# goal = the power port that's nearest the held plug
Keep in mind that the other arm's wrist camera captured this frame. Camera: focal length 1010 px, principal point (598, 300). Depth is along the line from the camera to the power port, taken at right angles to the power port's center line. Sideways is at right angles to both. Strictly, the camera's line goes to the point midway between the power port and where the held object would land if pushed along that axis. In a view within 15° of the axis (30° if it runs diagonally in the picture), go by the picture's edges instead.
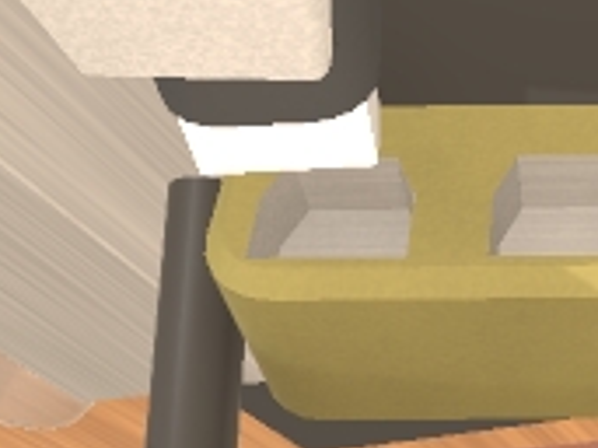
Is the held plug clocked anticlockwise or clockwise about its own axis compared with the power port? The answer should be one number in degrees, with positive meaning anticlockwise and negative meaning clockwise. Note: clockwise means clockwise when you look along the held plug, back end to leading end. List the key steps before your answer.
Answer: Across its leading end, its midline runs from (210, 123) to (379, 115)
Matched to the power port, that would run from (211, 117) to (379, 120)
So it's rolled about 6° anticlockwise
So: 6
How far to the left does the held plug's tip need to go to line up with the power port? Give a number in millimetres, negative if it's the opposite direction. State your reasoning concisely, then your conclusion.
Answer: Leading end at (295, 119), power port at (335, 205)
Gap along the axis ≈ 11.5 mm
Pushed straight in, it lands at (322, 201)
Its miss has a component of 11.0 px to the left
Scale that way ≈ 9.83 px/mm
Offset = 11.0 / 9.83 = 1.1 mm
So: -1.1
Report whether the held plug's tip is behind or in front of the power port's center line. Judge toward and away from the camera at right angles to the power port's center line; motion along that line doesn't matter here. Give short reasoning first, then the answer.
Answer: Leading end at (295, 119), power port at (335, 205)
Gap along the axis ≈ 11.5 mm
Pushed straight in, it lands at (322, 201)
Its miss has a component of 8.1 px away from the viewer
Scale that way ≈ 6.96 px/mm
Offset = 8.1 / 6.96 = 1.2 mm
So: behind
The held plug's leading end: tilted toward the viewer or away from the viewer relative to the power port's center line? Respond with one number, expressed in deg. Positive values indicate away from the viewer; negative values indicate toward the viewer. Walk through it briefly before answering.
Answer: If it were straight, the held plug would be seen about 49° from end-on
It's seen about 47° from end-on
Its back end leans 49 - 47 = 2° toward the viewer, so its leading end points away from the viewer
So: 2
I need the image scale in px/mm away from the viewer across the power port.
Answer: 7.0
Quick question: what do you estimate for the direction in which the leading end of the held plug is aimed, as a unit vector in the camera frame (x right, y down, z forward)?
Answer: [-0.04, 0.57, 0.82]
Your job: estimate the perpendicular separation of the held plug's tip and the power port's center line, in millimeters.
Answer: 1.6 mm
